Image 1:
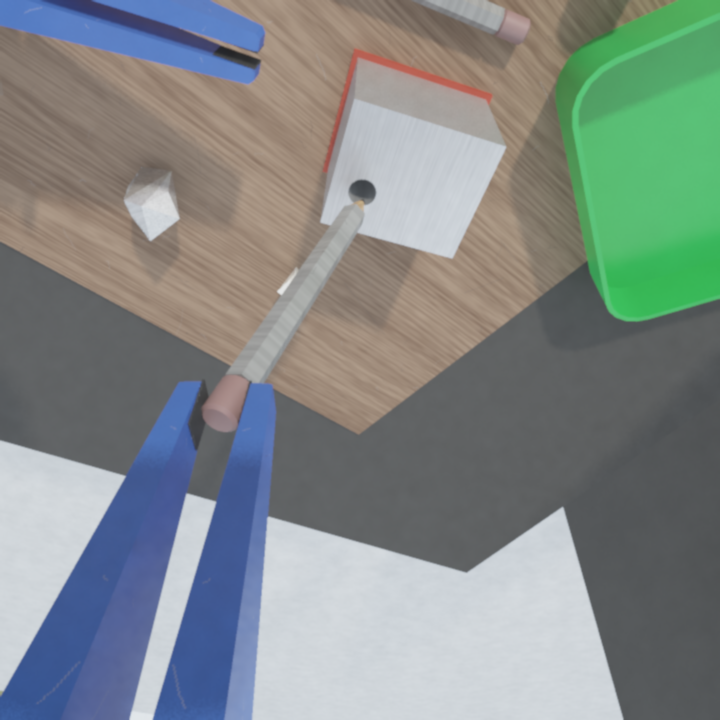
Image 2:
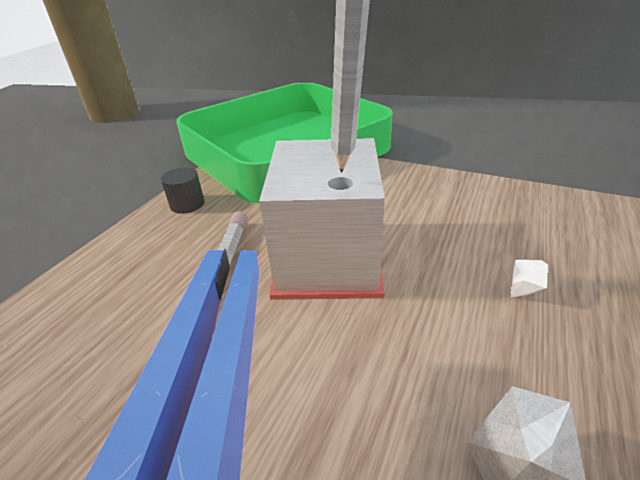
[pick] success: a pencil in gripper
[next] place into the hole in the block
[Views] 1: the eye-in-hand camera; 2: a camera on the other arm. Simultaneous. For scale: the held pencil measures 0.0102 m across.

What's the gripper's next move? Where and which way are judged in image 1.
Swing the pencil's back end 16 degrees right, pivoting on its leading end. Move the pencil 0.7 mm toward the camera. Then guide it straight in.
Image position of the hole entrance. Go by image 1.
(362, 192)
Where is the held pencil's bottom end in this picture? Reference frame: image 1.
(363, 200)
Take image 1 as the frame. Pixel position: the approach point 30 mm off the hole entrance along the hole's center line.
(360, 228)
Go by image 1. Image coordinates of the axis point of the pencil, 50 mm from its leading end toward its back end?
(322, 262)
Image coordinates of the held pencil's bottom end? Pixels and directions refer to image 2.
(341, 172)
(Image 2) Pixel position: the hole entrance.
(340, 183)
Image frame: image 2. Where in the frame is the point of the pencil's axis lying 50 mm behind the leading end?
(348, 67)
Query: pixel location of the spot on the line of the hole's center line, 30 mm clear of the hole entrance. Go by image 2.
(339, 119)
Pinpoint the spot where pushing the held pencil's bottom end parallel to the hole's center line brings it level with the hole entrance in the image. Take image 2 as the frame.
(341, 182)
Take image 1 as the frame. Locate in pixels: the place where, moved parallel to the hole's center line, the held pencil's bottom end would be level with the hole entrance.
(363, 194)
